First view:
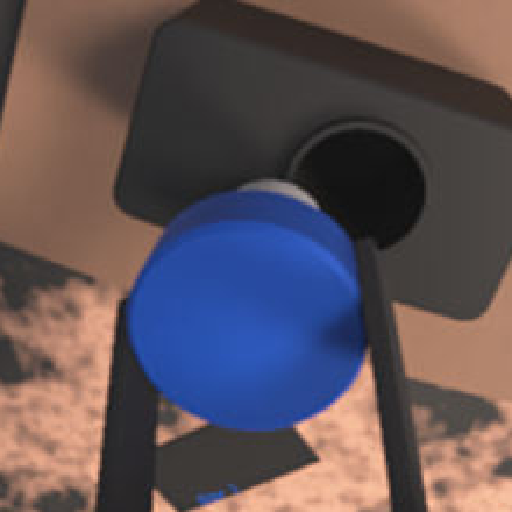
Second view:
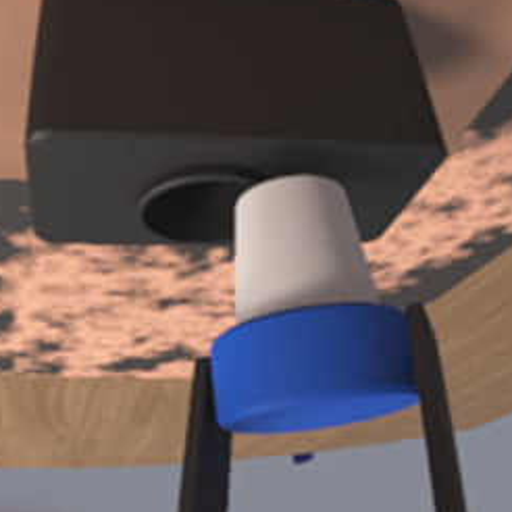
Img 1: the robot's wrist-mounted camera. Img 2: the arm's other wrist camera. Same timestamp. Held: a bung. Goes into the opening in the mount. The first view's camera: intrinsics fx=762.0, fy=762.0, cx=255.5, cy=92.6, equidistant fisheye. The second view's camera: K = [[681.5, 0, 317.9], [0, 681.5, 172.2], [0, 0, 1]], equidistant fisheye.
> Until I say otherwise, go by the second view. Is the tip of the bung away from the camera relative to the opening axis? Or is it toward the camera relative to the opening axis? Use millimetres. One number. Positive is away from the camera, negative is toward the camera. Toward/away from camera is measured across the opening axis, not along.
-6.9
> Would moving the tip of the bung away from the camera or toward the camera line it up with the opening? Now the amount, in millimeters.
away, 6.9 mm
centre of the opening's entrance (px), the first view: (358, 193)
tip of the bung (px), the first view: (270, 231)
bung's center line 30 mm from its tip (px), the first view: (252, 306)
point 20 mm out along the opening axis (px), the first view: (359, 238)
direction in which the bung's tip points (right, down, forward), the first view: [0.11, -0.21, 0.97]
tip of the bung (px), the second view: (291, 202)
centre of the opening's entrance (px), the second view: (207, 214)
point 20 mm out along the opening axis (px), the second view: (217, 311)
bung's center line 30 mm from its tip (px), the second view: (315, 363)
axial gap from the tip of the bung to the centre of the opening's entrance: 3.5 mm
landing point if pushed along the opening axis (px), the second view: (288, 186)
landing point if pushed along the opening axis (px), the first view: (272, 223)
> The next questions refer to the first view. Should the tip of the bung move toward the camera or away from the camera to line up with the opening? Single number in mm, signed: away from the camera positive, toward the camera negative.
-8.0
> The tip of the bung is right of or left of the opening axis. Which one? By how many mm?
left, 15.4 mm
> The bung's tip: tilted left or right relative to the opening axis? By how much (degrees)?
left, 1°
